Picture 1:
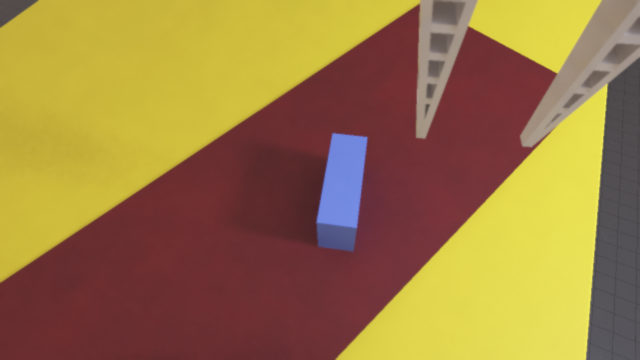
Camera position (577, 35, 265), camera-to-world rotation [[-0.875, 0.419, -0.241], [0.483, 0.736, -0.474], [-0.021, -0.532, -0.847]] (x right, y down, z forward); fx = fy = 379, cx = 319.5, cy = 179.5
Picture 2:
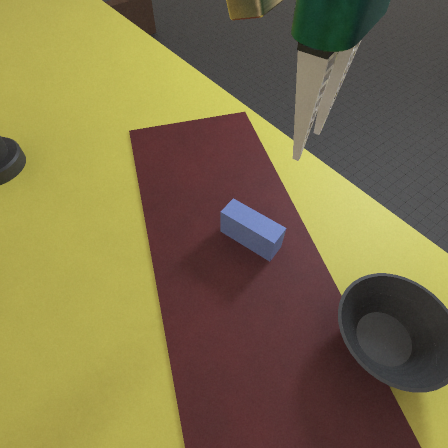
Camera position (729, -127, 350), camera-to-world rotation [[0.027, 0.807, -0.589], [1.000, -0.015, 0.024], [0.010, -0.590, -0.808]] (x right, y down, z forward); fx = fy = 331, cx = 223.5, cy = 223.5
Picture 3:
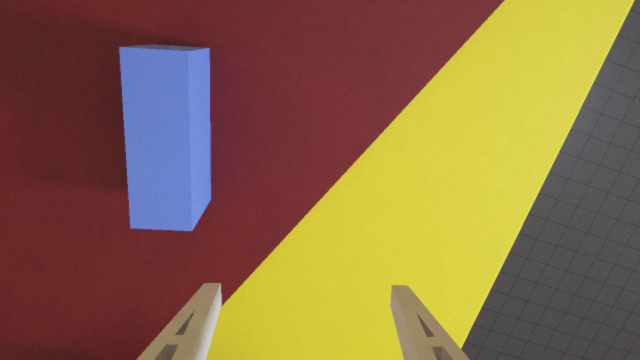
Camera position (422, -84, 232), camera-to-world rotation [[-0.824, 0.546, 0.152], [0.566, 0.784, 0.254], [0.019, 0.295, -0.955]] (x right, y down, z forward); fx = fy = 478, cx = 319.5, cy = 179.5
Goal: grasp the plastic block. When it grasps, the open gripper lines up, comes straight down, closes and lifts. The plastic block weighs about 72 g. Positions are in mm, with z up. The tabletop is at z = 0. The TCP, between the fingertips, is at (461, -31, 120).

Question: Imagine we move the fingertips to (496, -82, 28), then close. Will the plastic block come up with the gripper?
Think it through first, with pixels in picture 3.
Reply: Open fingertips: (120, 136) and (224, 138)
Their height above the table: 28 mm
Way in: clear.
The fingers overlap it by 13 mm from their tips.
Width at the pads: 25 mm
Once gripped, the pads press on it head-on.
Weight: about 72 g
Center of mass: (171, 134), 1 mm horizontally from the middle of where it's gripped
The pads can hold that.
Answer: Yes

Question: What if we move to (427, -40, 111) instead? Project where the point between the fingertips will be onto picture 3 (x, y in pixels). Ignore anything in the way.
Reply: (388, 186)

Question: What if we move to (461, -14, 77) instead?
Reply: (333, 265)
